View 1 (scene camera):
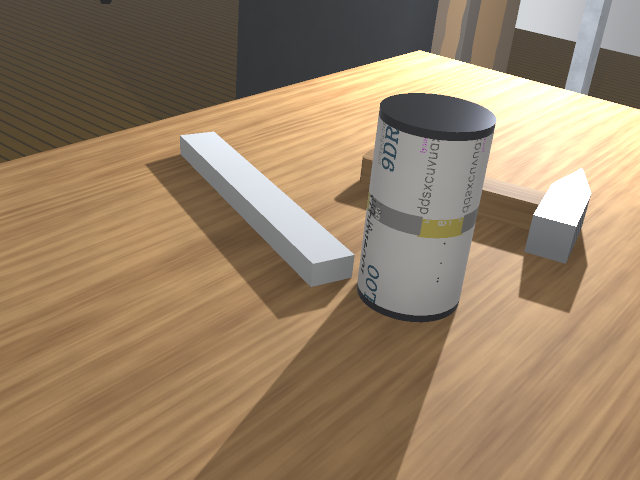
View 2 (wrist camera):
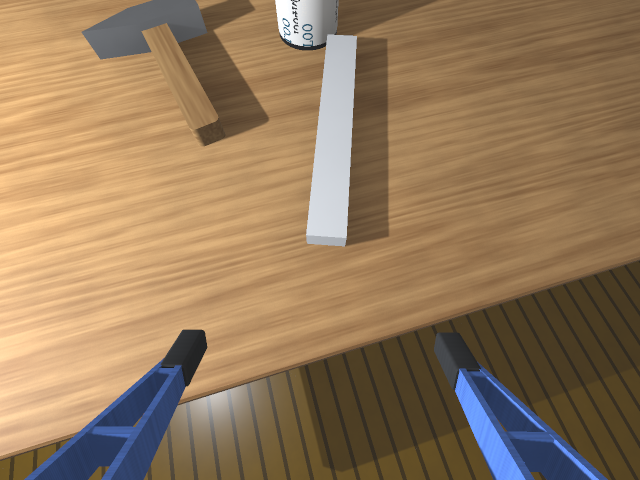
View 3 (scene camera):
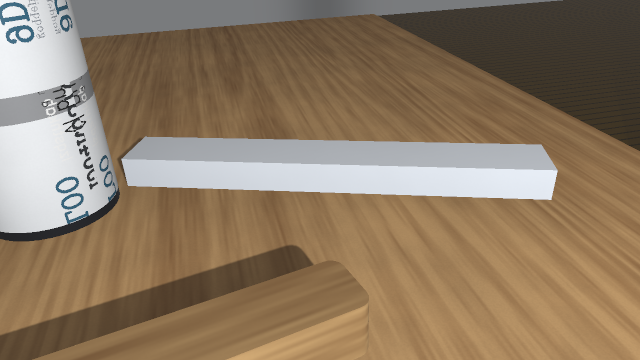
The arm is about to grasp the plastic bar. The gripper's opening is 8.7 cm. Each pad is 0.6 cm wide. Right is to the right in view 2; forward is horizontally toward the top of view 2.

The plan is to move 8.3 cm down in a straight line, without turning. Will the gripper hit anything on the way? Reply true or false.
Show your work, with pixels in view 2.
Path of the gripper's tip: (320, 340) to (320, 353)
Height above the table: 11.3 cm to 2.9 cm
Nothing is in the way.
Answer: false
